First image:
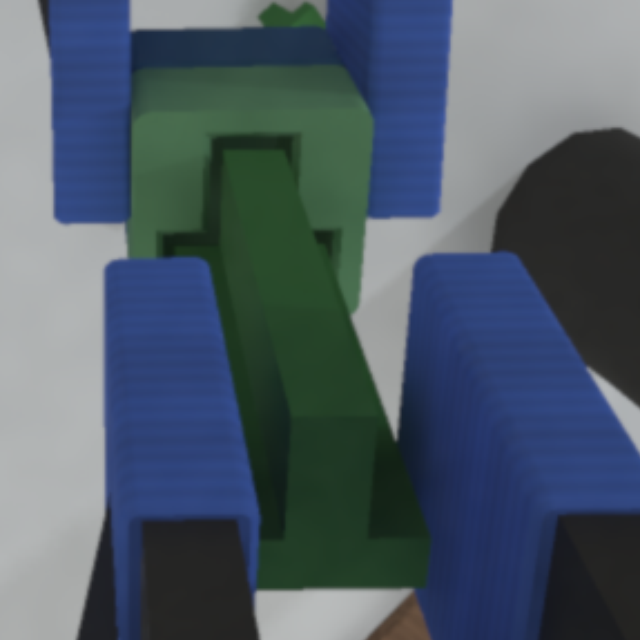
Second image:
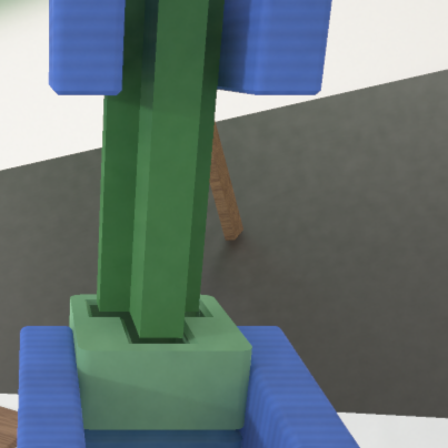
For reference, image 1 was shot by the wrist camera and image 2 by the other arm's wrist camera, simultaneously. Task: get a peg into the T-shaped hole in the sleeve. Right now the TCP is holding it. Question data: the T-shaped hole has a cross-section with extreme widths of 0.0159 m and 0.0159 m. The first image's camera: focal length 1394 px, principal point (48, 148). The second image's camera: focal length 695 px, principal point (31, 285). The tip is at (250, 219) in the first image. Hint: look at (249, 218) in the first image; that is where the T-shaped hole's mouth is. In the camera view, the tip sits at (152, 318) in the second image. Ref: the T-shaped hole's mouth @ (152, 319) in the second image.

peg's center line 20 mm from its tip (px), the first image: (281, 334)
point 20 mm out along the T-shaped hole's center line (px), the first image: (281, 334)
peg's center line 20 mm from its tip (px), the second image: (161, 171)
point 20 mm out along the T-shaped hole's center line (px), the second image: (160, 173)
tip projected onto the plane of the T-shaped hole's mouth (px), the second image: (152, 319)
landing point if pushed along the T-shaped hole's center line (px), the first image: (250, 218)

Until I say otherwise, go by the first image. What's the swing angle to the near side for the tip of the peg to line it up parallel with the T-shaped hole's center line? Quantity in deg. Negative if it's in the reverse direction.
+0.2

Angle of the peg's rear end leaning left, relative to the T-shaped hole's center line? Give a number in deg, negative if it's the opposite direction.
+0.2

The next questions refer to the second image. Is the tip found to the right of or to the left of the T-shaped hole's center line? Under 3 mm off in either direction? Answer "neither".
neither

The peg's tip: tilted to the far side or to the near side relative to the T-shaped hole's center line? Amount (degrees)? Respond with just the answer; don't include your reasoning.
far side, 0.1°
